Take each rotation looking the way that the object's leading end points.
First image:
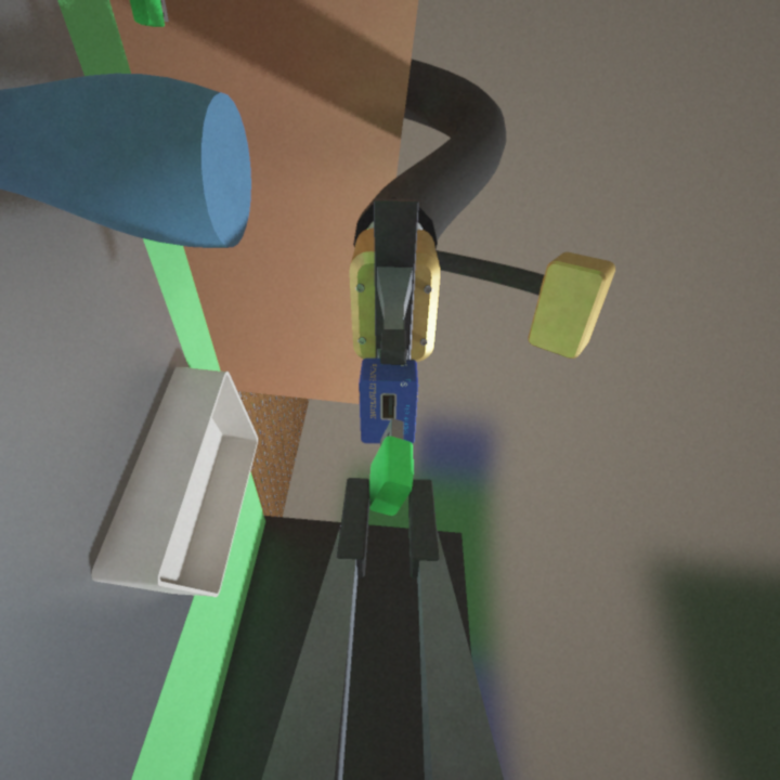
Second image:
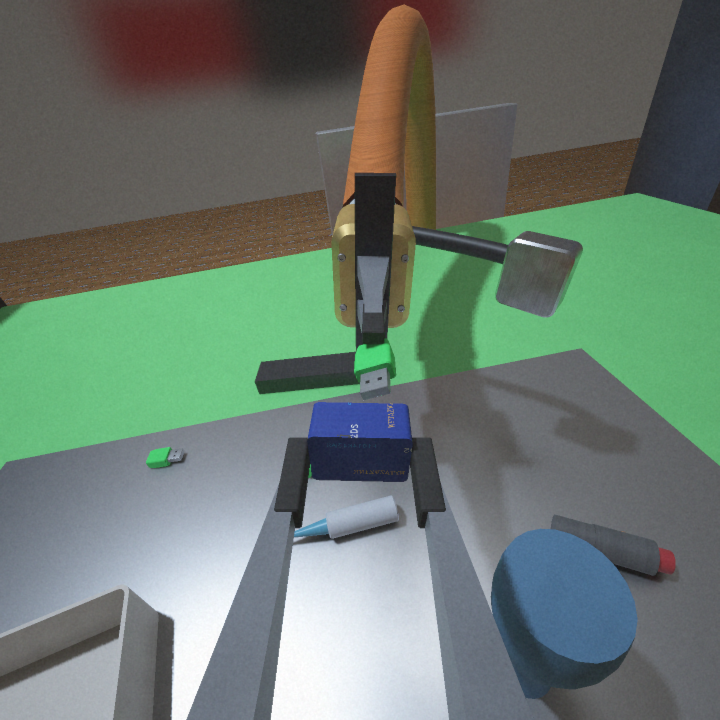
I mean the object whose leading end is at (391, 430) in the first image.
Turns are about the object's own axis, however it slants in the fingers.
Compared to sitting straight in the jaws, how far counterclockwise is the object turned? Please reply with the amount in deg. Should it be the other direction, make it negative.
-21
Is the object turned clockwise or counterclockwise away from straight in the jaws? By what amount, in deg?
21° clockwise
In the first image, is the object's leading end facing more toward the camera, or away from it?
Away
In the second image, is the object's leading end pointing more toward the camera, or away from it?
Toward
